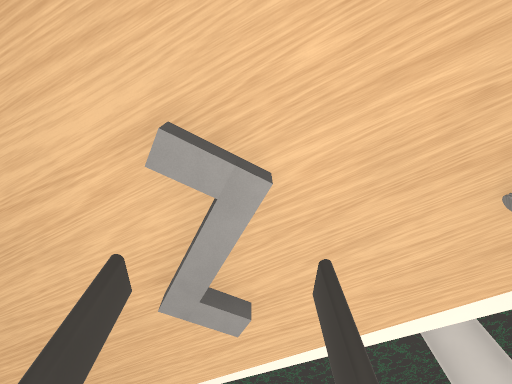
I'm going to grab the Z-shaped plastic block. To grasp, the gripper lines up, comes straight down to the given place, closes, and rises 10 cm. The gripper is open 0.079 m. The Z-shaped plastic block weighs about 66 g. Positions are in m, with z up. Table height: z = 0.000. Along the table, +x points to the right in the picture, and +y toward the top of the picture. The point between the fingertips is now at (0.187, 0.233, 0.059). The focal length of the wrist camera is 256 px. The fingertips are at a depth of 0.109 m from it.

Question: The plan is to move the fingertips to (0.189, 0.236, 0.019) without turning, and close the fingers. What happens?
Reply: The fingers miss it, and close on air.
